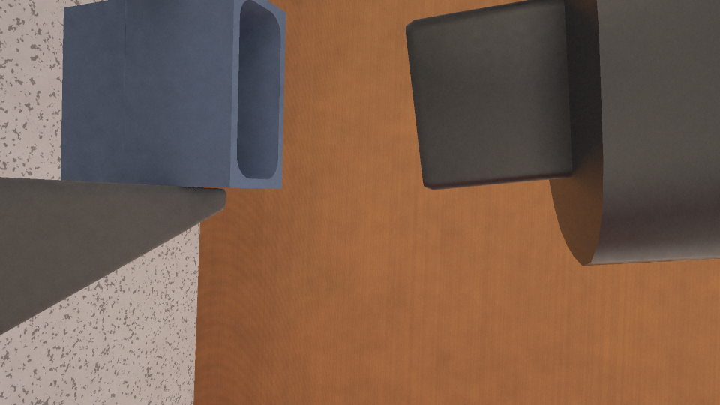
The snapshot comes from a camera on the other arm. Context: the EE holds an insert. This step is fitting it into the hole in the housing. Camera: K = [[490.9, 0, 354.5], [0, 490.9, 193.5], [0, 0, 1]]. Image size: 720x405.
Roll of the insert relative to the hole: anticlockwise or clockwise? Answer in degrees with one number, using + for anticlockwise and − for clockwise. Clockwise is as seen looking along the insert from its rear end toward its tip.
14
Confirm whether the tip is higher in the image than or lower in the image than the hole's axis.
lower
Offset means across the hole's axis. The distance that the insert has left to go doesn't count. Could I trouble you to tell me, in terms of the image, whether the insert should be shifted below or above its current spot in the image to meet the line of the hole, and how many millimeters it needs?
Above, 3.4 mm
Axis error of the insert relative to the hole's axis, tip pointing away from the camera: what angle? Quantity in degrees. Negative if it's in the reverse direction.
-10
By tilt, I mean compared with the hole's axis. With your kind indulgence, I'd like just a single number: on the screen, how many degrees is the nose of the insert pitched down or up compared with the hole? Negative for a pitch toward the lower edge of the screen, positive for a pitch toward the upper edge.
-5°
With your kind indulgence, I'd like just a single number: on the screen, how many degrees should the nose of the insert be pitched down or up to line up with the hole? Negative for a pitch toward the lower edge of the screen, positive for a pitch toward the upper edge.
+5°
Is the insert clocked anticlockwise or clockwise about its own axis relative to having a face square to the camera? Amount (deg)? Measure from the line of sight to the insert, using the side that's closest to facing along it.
anticlockwise, 4°
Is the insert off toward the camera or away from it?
away
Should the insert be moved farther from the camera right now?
No
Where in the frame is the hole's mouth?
[260, 92]
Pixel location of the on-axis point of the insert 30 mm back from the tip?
[646, 77]
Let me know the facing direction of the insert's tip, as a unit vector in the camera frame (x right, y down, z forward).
[-0.97, 0.09, 0.23]
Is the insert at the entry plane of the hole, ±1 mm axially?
no
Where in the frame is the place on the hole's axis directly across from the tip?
[410, 83]
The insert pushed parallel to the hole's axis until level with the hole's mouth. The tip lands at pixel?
[272, 113]
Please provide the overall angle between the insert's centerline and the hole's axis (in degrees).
11°
